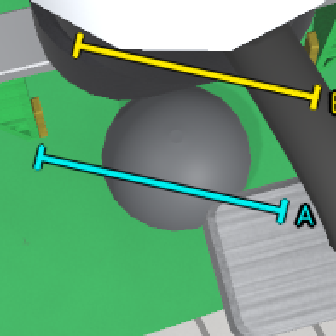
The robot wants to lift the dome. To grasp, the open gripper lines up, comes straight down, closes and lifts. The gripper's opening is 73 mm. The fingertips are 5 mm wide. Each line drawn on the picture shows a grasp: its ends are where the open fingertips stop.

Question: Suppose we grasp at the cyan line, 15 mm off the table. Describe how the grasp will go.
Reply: It slips out as the fingers close.
